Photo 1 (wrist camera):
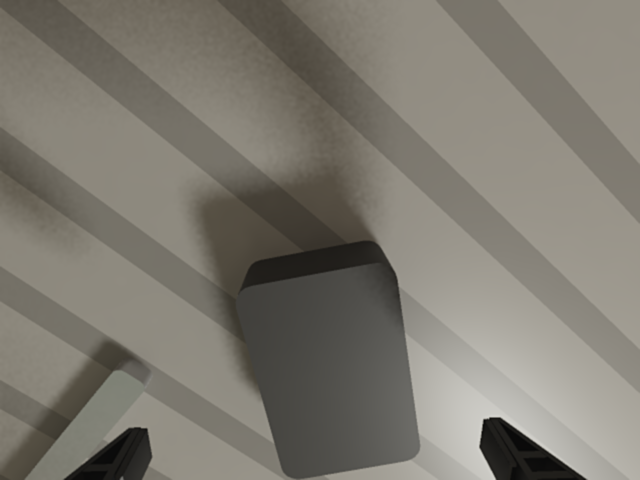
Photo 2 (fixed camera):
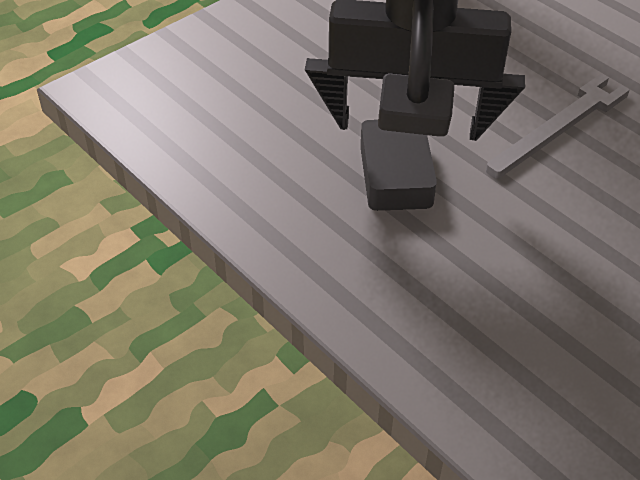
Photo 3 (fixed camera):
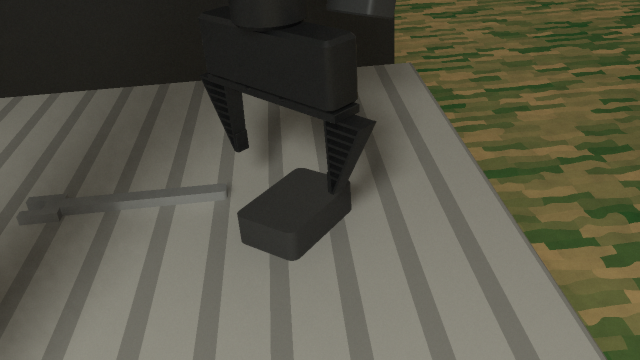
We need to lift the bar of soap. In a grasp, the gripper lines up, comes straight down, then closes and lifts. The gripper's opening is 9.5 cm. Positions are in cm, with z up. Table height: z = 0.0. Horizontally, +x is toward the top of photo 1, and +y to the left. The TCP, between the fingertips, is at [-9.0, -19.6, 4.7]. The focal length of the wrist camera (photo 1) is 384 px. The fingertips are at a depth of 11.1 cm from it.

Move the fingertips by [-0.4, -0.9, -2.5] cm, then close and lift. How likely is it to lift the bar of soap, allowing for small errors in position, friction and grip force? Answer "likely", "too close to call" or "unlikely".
too close to call

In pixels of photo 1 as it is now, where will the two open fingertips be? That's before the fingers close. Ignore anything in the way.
[204, 394] and [472, 387]

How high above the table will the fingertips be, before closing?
2.2 cm

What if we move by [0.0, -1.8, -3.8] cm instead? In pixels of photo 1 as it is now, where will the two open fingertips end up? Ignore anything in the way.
[238, 360] and [484, 354]

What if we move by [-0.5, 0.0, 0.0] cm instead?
[152, 455] and [478, 445]
